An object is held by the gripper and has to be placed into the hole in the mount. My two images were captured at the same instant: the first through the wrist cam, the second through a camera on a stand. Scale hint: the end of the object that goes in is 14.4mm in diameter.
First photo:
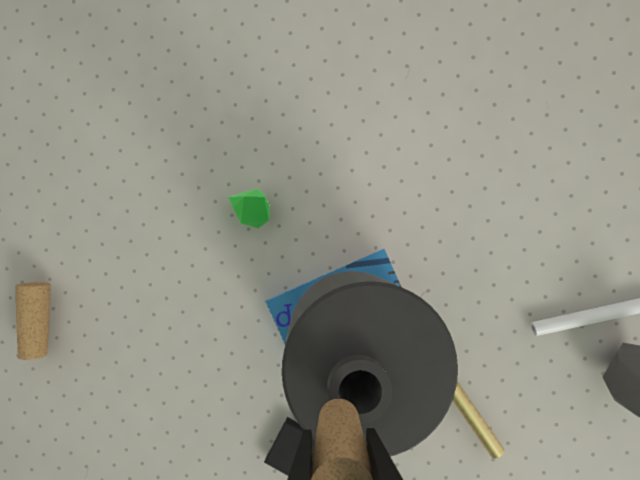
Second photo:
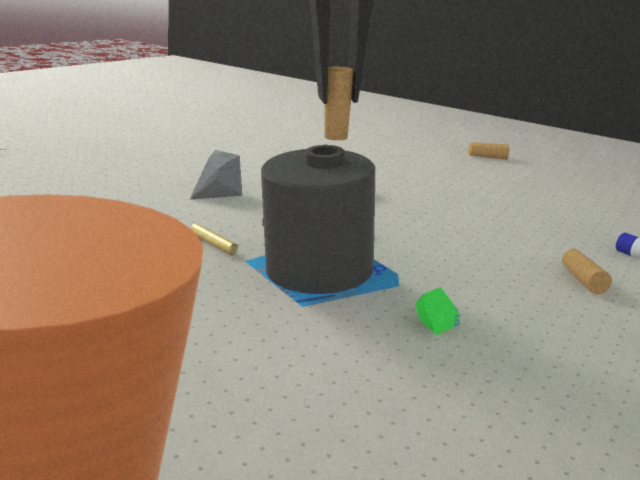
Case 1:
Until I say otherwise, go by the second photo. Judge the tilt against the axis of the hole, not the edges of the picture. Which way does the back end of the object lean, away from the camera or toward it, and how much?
Away from the camera, 3 degrees.

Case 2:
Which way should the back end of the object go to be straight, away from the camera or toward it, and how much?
Toward the camera, 3 degrees.

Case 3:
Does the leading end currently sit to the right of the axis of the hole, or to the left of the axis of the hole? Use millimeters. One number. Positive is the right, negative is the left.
6.4

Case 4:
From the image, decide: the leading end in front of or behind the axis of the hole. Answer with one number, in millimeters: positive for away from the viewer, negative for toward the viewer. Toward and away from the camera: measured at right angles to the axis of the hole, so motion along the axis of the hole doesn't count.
7.8

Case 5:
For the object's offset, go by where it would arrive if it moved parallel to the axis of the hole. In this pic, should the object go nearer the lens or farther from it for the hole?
Nearer
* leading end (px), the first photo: [338, 418]
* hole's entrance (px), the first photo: [360, 392]
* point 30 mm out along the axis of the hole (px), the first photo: [374, 431]
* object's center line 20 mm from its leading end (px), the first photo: [340, 450]
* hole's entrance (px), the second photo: [324, 150]
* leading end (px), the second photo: [336, 137]
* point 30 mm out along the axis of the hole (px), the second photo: [324, 96]
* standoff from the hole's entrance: 5.0 mm
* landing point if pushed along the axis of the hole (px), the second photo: [336, 146]
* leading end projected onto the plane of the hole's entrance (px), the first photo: [337, 412]
